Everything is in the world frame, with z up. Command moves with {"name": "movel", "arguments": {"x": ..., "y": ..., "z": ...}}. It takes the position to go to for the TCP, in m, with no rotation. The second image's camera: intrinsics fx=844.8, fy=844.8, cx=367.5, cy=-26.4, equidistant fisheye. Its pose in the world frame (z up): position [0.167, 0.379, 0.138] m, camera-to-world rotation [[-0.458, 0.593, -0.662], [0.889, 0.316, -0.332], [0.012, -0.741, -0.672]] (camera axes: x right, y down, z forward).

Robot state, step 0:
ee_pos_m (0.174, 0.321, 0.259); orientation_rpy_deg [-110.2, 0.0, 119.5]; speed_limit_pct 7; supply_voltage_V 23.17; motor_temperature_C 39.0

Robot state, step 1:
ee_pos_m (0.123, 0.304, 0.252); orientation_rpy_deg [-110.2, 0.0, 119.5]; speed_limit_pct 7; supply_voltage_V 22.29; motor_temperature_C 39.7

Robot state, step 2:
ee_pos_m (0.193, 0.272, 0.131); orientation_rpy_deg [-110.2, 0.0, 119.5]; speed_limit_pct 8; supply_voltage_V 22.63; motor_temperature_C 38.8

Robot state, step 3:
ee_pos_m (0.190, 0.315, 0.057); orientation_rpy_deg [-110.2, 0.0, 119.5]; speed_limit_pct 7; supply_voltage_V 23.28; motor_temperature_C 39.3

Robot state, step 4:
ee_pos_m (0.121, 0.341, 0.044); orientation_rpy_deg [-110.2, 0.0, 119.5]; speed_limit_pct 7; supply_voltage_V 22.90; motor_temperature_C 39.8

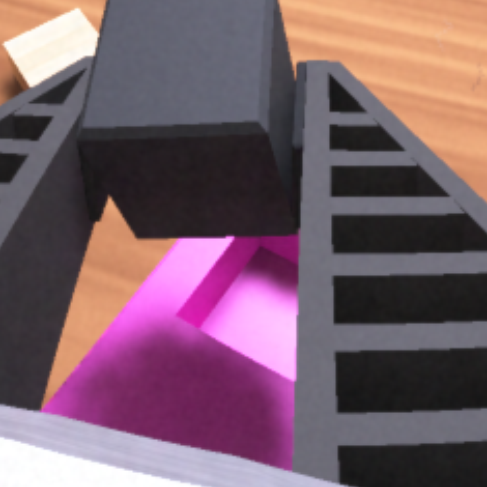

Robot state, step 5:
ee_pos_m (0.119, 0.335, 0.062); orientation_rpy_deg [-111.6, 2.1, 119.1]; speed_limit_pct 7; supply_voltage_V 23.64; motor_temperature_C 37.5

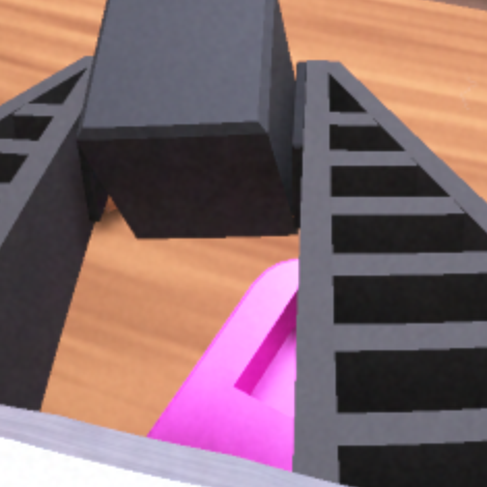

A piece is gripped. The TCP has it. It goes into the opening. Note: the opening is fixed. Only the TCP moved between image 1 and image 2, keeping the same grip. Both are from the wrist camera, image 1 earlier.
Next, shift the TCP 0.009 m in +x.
{"name": "movel", "arguments": {"x": 0.128, "y": 0.335, "z": 0.062}}

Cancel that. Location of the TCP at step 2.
(0.193, 0.272, 0.131)
